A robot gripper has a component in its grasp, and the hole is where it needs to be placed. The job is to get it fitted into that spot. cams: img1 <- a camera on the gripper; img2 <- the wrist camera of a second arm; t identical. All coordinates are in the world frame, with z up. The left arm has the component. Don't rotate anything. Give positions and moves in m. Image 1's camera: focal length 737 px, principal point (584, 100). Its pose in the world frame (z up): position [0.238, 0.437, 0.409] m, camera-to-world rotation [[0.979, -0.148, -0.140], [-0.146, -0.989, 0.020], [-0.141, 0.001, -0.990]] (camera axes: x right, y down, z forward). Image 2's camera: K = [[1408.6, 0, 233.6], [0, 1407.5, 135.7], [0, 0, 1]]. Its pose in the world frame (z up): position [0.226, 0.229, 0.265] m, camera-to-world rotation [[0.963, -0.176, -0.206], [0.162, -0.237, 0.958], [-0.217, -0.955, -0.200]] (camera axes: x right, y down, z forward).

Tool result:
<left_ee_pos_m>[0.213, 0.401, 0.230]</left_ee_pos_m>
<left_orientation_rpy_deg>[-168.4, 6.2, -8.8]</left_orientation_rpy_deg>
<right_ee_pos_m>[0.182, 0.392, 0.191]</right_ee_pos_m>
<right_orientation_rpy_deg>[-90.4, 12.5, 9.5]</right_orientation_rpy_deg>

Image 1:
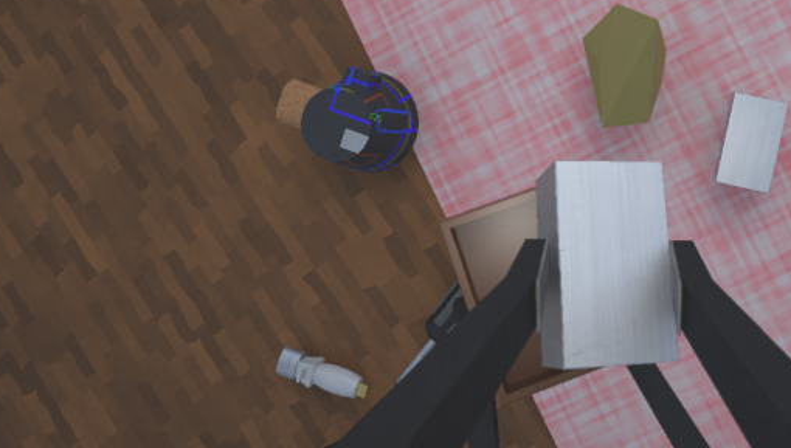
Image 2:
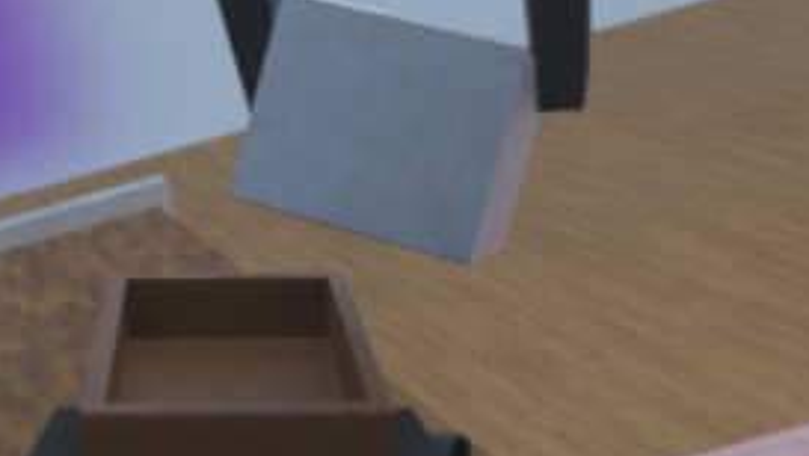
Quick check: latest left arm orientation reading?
[-168.4, 6.2, -8.8]
